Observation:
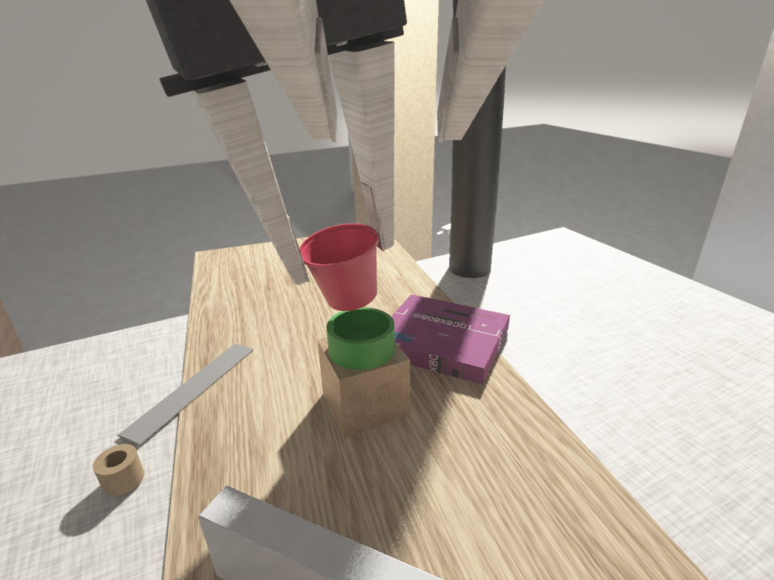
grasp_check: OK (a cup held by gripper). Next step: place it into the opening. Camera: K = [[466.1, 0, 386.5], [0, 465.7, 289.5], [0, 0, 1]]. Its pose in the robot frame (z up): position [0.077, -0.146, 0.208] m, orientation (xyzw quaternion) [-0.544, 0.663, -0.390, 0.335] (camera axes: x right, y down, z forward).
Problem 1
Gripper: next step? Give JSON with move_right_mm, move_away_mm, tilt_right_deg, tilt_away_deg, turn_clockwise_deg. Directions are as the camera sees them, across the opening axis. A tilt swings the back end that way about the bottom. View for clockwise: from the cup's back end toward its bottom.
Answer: {"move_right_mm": 4.0, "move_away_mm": -9.0, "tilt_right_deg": 9, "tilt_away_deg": 6, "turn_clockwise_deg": 0}

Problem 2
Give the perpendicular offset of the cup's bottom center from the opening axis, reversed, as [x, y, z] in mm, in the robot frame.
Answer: [-9.4, -3.1, 0.0]

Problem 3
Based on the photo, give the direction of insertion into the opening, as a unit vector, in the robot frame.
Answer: [0.00, 0.00, -1.00]

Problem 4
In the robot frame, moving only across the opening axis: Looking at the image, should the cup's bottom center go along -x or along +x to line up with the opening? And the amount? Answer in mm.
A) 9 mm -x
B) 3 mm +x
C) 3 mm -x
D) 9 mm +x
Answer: A

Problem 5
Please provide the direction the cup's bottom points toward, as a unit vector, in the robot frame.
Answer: [0.09, -0.17, -0.98]

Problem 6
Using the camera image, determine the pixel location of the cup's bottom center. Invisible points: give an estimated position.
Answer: [352, 295]

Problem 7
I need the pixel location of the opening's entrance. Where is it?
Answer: [360, 324]

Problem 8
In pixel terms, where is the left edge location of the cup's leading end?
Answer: [327, 300]

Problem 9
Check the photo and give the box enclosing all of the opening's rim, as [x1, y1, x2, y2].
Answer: [331, 309, 389, 340]

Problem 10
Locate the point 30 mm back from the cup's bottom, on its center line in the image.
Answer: [340, 251]

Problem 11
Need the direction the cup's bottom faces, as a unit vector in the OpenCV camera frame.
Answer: [0.17, 0.81, 0.56]

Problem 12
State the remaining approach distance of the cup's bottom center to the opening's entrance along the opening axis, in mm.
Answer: 15 mm

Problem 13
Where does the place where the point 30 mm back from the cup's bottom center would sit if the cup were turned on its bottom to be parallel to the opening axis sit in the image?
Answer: [349, 248]

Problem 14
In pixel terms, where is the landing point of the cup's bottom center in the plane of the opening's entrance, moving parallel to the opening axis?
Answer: [353, 316]

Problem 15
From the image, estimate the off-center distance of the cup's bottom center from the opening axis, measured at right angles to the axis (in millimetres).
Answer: 10 mm
